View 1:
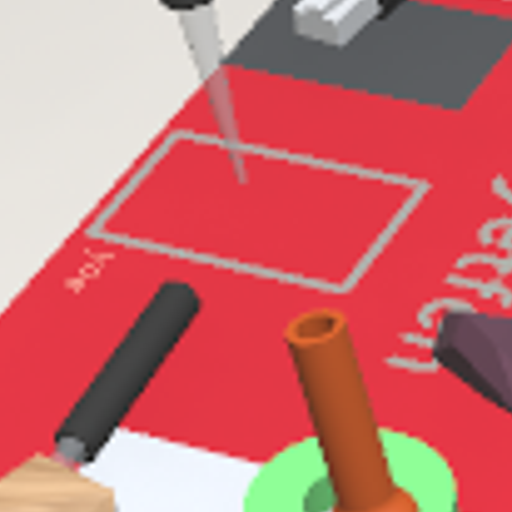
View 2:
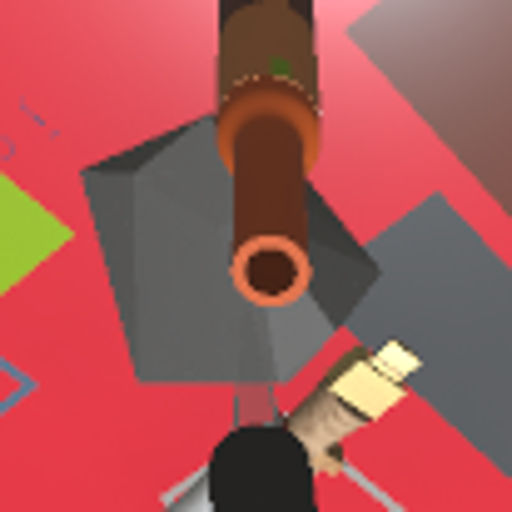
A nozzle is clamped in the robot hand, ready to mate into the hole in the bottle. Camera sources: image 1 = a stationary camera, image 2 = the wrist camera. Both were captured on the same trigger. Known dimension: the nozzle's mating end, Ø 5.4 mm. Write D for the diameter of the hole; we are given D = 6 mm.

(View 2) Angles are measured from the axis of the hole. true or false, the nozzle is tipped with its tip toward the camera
false

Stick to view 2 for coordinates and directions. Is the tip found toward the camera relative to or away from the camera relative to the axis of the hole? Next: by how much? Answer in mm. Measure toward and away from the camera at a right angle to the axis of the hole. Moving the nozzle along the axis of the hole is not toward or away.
toward, 7 mm

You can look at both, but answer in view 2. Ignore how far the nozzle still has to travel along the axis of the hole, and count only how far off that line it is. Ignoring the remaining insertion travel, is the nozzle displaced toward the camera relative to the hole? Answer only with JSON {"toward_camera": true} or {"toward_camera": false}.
{"toward_camera": true}

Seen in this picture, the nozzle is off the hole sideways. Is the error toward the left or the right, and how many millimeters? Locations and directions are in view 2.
Toward the left, 3 mm

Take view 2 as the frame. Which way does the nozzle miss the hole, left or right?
left
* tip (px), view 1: (242, 182)
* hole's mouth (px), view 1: (315, 326)
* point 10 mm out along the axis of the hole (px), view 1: (297, 268)
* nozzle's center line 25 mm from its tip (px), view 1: (198, 22)
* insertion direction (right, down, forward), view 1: [0.25, 0.85, 0.46]
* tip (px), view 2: (247, 313)
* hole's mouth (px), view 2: (271, 271)
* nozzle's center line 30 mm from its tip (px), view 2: (260, 472)
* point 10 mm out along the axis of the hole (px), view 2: (271, 318)
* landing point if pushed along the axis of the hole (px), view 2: (247, 209)
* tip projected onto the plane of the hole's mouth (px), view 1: (282, 311)

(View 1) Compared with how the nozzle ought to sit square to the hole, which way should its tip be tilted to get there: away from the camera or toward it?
Away from the camera
